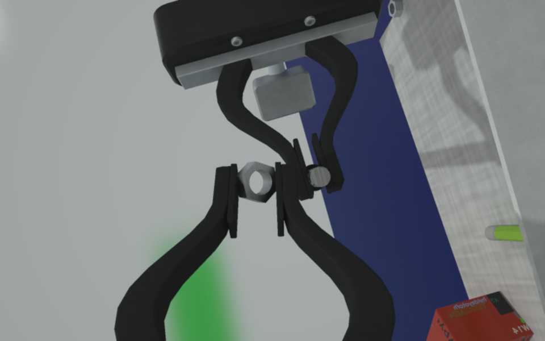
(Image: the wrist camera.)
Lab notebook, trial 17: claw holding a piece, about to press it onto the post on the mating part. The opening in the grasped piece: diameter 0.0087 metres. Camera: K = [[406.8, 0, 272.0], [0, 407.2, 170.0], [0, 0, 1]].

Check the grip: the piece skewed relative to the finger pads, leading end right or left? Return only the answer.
left

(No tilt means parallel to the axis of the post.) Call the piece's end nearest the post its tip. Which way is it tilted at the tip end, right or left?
left

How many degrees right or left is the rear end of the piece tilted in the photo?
28° right.

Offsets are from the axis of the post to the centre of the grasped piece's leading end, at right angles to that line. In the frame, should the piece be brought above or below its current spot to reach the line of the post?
Above

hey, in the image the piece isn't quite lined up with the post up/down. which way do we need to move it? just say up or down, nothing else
up

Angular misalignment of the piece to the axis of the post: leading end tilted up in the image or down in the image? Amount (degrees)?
0°
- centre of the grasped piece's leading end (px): [252, 182]
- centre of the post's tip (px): [320, 176]
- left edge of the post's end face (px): [310, 176]
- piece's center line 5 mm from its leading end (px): [258, 182]
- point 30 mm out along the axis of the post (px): [331, 175]
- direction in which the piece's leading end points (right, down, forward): [-0.47, 0.03, 0.88]
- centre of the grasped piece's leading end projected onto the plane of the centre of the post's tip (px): [253, 182]
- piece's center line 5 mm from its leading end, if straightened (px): [251, 182]
